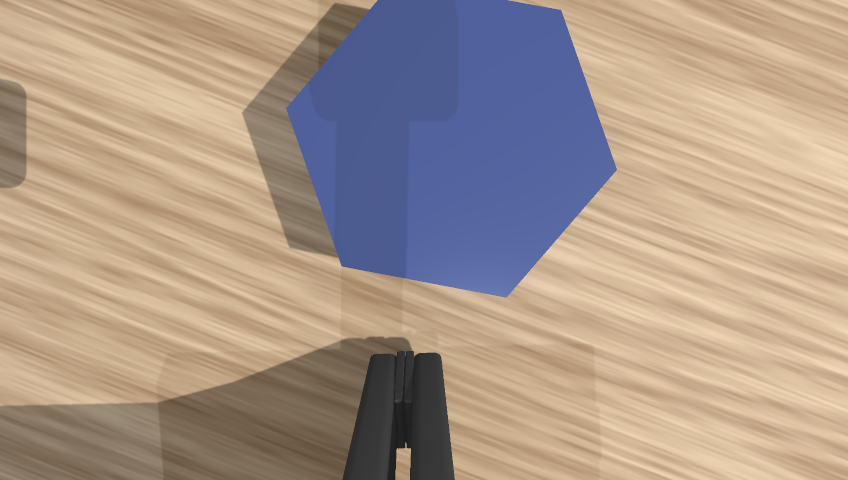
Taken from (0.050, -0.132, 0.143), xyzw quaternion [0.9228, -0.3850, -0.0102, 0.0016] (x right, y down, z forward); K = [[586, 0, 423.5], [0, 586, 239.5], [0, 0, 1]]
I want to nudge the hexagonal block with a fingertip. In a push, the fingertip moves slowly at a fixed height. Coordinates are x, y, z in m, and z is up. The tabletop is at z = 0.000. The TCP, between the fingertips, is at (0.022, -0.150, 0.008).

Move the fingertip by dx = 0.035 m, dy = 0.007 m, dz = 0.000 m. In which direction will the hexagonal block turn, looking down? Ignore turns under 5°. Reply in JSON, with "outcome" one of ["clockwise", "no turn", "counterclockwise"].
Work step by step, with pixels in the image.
The push goes from (406, 373) to (491, 246).
In the image, it goes mostly up.
The center of mass is at (449, 147).
The push's line passes right of the center of mass.
Pushing up, right of the center of mass, turns it counterclockwise.
Answer: {"outcome": "counterclockwise"}

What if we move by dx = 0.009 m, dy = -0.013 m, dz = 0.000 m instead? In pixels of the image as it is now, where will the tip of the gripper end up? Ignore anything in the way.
(474, 385)
